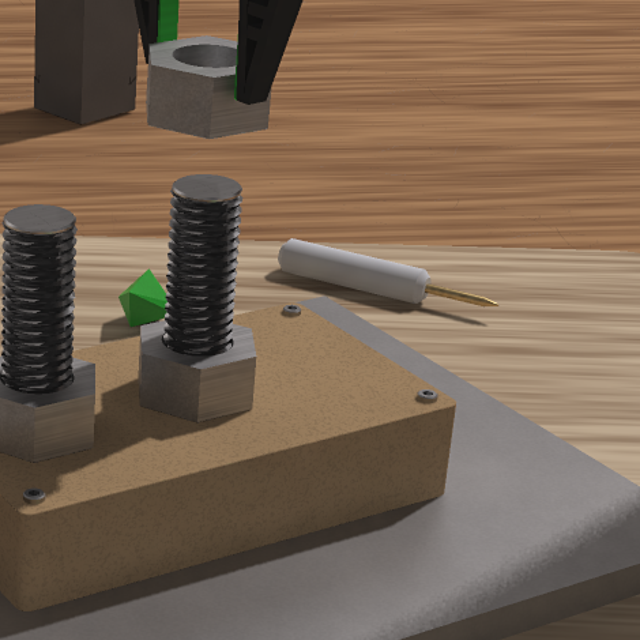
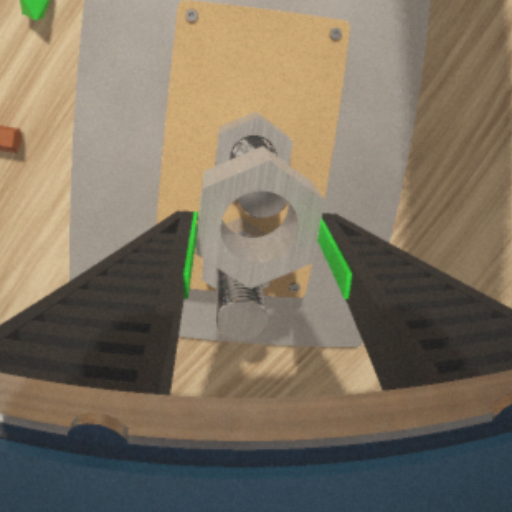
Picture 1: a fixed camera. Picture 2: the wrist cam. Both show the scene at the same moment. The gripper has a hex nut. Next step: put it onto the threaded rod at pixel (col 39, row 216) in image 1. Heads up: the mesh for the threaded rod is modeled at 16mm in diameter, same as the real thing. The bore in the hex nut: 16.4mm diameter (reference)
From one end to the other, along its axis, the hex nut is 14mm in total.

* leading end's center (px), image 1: [205, 116]
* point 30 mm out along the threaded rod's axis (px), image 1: [42, 78]
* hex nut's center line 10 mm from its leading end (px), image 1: [209, 72]
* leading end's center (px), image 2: [254, 206]
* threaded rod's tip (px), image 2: [242, 322]
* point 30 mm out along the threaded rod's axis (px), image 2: [247, 387]
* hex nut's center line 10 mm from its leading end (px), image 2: [258, 221]
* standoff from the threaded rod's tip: 15 mm
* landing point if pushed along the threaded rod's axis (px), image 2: [250, 187]
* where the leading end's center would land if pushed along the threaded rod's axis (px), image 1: [201, 179]
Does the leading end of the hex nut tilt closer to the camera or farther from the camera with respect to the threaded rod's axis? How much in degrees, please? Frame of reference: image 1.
1° farther
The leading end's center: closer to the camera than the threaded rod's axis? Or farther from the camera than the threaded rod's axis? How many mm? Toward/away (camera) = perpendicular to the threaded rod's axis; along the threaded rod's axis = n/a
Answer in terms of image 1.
25 mm farther
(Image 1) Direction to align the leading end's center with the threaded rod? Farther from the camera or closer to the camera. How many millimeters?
25 mm closer
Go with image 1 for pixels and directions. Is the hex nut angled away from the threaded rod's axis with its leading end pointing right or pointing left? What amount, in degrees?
1° left
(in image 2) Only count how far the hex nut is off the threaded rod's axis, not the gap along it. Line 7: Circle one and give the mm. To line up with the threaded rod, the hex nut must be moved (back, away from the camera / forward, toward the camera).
Back, away from the camera, 42 mm
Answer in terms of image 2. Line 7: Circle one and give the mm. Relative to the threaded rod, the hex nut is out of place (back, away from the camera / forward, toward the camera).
Forward, toward the camera, 42 mm
